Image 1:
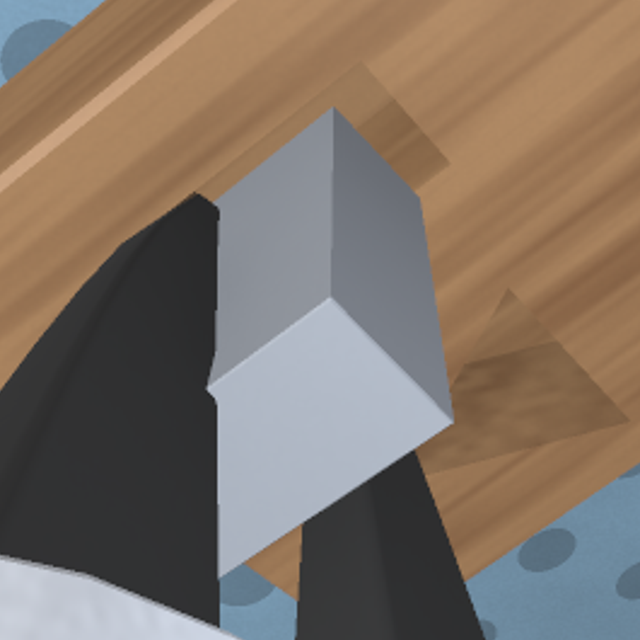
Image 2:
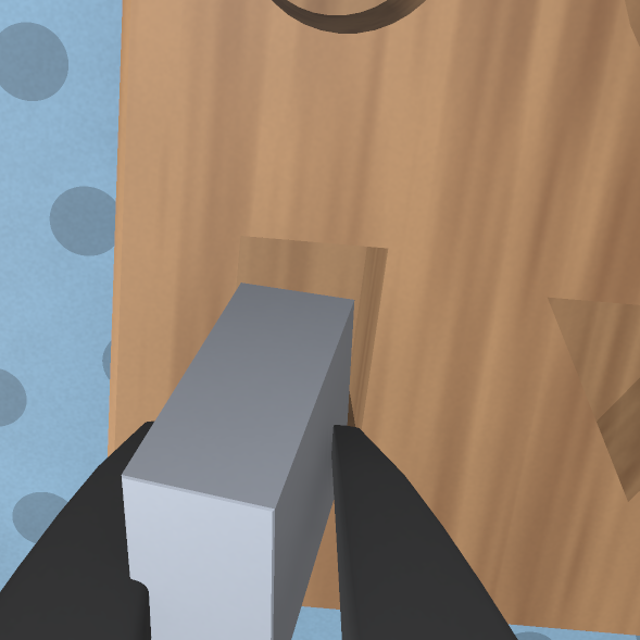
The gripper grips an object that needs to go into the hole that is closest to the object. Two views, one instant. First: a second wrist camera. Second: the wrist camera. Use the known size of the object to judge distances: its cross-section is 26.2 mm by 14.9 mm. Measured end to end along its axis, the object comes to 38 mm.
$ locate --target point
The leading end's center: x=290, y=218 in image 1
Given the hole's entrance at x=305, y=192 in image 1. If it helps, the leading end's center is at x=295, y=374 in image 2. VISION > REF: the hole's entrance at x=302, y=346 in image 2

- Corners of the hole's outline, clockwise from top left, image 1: x=154, y=222, x=360, y=60, x=451, y=163, x=255, y=311
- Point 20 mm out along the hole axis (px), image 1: x=350, y=305
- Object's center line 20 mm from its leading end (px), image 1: x=281, y=319
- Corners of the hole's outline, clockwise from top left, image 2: x=240, y=235, x=388, y=248, x=358, y=447, x=223, y=435
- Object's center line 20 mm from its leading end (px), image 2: x=252, y=473
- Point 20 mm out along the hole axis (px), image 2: x=308, y=427
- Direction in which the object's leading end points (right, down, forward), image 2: [0.30, -0.42, 0.85]
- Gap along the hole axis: 3.5 mm
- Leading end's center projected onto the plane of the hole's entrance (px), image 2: x=294, y=361
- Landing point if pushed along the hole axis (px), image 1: x=284, y=201
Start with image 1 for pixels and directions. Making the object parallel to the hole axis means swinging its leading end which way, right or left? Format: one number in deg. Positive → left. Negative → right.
11.9
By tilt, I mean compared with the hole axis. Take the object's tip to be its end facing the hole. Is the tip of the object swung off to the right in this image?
Yes.
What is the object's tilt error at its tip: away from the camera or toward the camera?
The tip is off by 12.0° away from the camera.
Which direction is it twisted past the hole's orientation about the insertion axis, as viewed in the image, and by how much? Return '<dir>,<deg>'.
counterclockwise,3.9
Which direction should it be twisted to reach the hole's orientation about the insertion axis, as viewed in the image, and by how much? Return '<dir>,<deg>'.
clockwise,3.9
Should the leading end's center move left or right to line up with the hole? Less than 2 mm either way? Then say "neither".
Right
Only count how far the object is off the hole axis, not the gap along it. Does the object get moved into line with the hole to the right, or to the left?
right
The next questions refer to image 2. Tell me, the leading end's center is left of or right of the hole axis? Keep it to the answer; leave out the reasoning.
Left
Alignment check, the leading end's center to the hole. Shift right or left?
Right
